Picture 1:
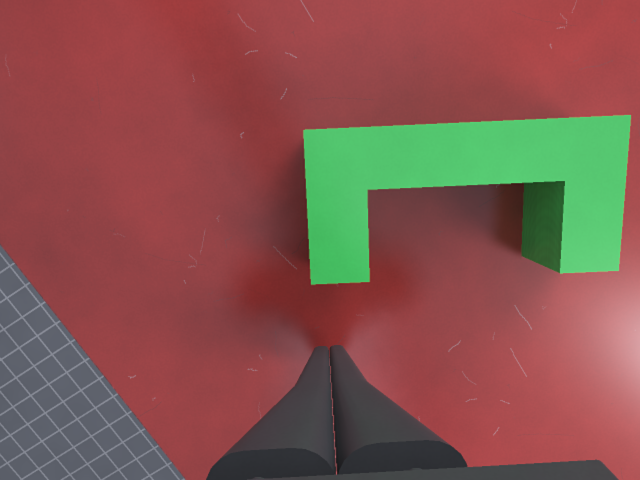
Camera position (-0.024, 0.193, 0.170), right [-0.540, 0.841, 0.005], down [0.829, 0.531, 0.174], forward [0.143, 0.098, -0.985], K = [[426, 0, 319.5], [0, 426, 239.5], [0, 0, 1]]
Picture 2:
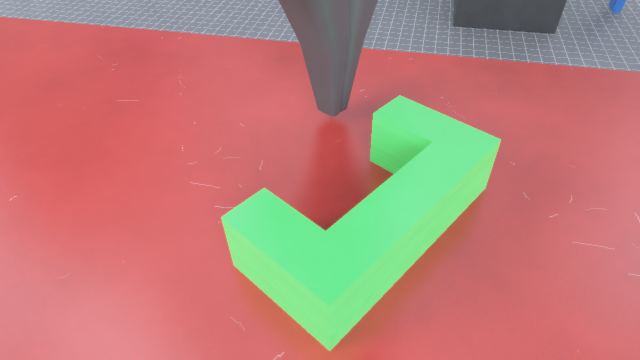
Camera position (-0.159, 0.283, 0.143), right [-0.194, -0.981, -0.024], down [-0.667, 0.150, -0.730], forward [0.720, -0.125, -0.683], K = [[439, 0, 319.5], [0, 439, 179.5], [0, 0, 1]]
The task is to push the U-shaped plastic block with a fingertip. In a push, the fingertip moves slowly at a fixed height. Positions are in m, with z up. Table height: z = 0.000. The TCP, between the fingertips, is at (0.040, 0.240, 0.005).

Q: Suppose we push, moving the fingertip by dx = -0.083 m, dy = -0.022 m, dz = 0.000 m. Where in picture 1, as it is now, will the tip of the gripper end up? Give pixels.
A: (398, 157)

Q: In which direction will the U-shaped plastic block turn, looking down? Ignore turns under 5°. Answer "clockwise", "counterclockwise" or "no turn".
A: clockwise

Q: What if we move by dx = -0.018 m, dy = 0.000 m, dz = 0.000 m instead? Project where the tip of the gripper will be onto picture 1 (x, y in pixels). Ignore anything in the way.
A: (353, 324)

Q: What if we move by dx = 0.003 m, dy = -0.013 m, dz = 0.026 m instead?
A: (295, 378)
